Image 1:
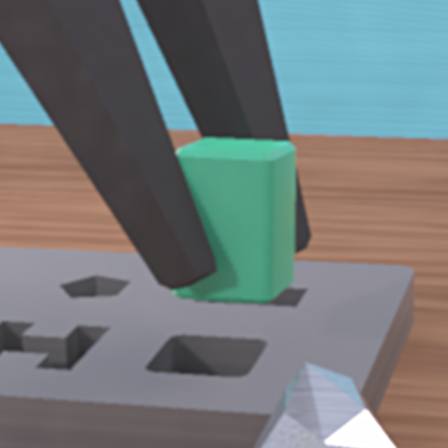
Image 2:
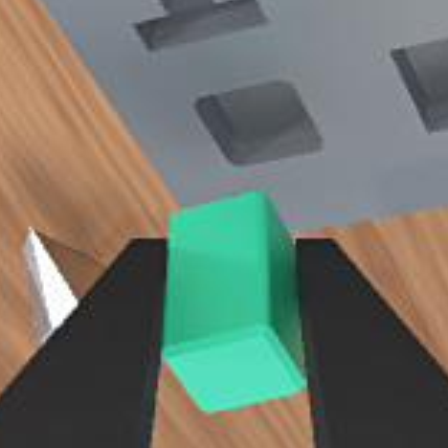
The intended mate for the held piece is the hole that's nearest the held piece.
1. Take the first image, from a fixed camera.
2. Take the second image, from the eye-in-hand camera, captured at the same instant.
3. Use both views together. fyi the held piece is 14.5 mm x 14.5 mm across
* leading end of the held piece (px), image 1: (234, 292)
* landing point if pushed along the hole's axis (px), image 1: (237, 370)
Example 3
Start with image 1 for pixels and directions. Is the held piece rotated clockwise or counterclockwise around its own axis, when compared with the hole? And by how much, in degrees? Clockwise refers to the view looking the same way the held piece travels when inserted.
clockwise, 2 degrees
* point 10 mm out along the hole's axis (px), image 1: (205, 291)
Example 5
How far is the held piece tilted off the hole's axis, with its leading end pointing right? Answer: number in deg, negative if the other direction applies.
-2
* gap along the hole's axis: 12 mm
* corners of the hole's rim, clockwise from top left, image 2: (189, 99), (289, 77), (328, 149), (232, 168)
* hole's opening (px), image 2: (259, 124)
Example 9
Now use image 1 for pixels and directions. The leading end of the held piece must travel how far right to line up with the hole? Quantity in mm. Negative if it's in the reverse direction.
-4
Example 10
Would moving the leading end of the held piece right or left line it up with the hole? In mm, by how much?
left, 4 mm
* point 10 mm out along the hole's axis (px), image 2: (253, 182)
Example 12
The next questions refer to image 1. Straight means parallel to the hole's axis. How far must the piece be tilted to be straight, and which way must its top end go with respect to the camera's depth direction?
6 degrees, top end toward the camera
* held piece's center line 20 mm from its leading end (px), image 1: (235, 152)
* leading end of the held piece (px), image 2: (233, 228)
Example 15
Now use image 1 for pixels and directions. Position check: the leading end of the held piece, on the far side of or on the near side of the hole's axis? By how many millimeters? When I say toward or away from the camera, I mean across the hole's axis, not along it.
near side, 7 mm
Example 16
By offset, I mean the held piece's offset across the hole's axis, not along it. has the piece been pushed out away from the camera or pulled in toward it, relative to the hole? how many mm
pulled in toward the camera, 7 mm
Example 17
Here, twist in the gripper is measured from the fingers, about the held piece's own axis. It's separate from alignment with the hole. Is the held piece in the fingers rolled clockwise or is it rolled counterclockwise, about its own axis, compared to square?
counterclockwise
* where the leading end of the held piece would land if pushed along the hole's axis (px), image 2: (242, 157)
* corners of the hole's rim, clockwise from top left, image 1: (172, 333), (271, 339), (246, 378), (141, 371)
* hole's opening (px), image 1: (207, 355)
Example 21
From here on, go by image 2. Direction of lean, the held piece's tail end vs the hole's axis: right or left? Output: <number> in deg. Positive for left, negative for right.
-6
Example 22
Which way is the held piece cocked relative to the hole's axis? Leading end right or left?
left
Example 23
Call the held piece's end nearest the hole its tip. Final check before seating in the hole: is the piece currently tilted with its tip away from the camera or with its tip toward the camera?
It is tilted with its tip 2° away from the camera.
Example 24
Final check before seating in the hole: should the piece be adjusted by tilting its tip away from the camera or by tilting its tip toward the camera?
It should be adjusted by tilting its tip 2° toward the camera.
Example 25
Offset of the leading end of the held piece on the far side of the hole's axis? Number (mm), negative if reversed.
8
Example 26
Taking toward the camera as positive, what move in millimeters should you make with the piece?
8 mm
